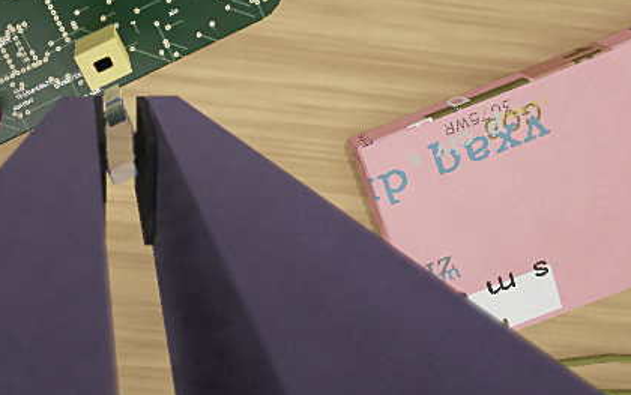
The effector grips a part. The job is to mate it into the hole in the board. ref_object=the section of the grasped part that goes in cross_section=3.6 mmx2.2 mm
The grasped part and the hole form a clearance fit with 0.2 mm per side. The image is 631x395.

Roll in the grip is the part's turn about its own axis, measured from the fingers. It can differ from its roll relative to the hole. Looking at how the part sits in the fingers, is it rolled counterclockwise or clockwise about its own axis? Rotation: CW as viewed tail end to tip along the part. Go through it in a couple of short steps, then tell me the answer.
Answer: Across its tip, its midline runs from (105, 94) to (119, 87)
Square in the fingers, that would run from (104, 90) to (120, 90)
So it's rolled about 27° counterclockwise
So: counterclockwise

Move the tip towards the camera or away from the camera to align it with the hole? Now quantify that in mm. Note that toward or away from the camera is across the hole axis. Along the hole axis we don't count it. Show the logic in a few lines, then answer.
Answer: Tip at (112, 90), hole at (103, 64)
Gap along the axis ≈ 7.1 mm
Pushed straight in, it lands at (111, 81)
Its miss has a component of 17.5 px away from the camera
Scale that way ≈ 4.18 px/mm
Offset = 17.5 / 4.18 = 4.2 mm
So: towards, 4.2 mm
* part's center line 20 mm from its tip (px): (116, 124)
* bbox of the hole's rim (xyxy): [92, 55, 113, 73]
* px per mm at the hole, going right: 4.4
